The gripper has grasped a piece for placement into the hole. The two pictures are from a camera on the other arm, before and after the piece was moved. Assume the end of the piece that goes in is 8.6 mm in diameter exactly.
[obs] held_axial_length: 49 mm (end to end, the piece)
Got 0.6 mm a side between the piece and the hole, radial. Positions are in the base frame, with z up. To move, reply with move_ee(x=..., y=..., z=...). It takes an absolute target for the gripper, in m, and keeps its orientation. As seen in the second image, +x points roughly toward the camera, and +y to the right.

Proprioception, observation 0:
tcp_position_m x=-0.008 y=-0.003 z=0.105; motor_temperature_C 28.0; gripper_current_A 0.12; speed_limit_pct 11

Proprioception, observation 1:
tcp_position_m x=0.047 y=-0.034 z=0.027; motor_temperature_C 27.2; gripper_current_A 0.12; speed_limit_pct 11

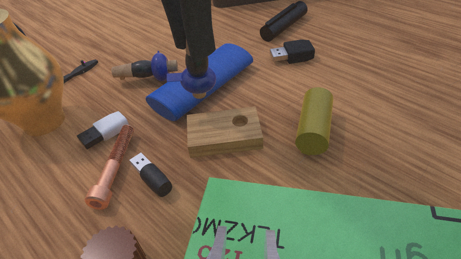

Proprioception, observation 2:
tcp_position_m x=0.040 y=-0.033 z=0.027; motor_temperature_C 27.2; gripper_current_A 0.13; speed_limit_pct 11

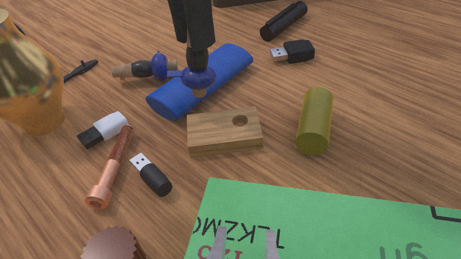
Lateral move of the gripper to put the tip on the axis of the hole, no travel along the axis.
move_ee(x=0.055, y=-0.010, z=0.027)
